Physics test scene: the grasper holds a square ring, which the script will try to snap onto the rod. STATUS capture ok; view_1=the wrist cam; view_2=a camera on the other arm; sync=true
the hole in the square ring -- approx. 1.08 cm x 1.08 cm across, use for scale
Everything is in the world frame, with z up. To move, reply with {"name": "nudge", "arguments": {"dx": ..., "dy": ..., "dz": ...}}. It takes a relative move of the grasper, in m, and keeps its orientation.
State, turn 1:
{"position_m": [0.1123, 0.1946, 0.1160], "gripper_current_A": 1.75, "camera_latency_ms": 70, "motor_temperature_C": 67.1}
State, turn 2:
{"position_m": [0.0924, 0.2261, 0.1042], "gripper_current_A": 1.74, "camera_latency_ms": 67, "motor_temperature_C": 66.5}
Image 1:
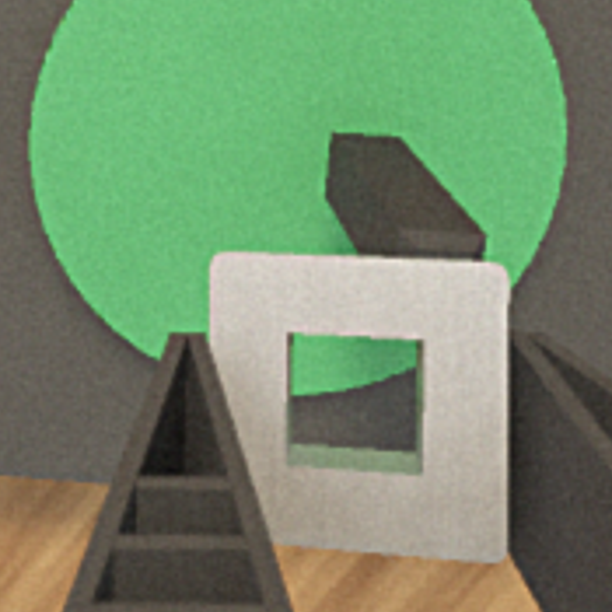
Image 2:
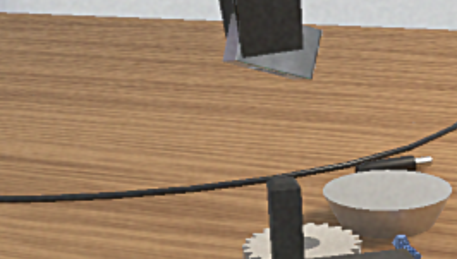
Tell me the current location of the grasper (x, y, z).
[0.0924, 0.2261, 0.1042]

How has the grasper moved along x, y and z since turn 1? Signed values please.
[-0.0199, 0.0315, -0.0118]
